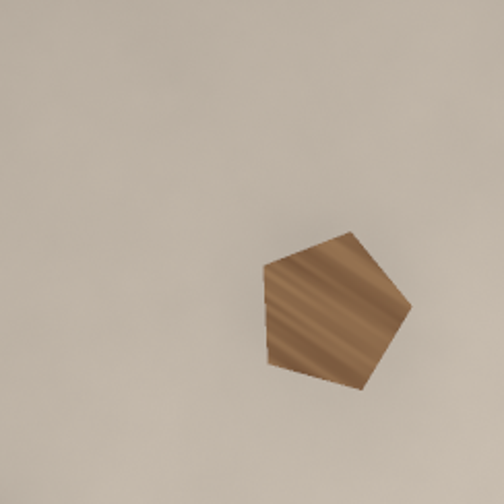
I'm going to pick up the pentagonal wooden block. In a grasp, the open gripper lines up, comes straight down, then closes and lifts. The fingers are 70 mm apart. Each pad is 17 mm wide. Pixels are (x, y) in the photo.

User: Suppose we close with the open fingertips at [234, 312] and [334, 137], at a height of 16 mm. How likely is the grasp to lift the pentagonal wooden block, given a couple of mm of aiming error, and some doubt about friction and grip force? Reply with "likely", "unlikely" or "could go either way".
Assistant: unlikely
